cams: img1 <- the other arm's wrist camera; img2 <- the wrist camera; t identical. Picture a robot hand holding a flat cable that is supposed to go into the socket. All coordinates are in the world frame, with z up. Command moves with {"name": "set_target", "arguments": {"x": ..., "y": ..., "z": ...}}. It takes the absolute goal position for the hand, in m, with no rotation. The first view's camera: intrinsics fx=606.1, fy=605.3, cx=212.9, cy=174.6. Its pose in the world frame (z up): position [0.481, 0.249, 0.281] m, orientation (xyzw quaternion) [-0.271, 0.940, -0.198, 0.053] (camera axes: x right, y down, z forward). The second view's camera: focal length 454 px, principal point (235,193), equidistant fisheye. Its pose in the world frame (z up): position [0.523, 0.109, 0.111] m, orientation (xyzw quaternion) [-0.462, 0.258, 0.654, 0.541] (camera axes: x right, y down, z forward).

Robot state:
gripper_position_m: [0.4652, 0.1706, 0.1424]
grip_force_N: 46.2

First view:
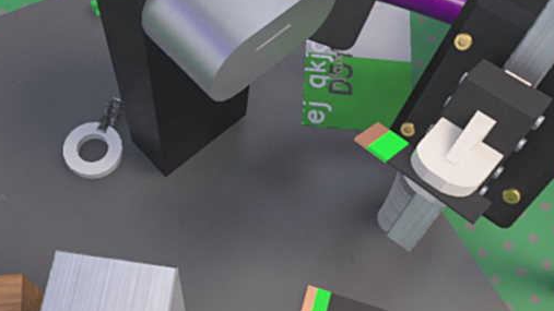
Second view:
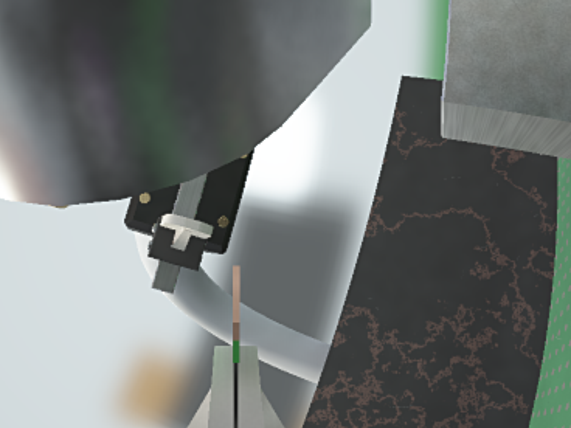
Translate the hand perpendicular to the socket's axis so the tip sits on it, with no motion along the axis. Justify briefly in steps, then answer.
Now at [0.4652, 0.1706, 0.1424]
Move by [-0.0008, -0.0027, 0.0001]
x: 0.4652 - 0.0008 = 0.4644
y: 0.1706 - 0.0027 = 0.1679
z: 0.1424 + 0.0001 = 0.1425
Final answer: {"name": "set_target", "arguments": {"x": 0.4644, "y": 0.1679, "z": 0.1425}}
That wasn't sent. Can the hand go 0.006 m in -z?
{"name": "set_target", "arguments": {"x": 0.4652, "y": 0.1706, "z": 0.1364}}
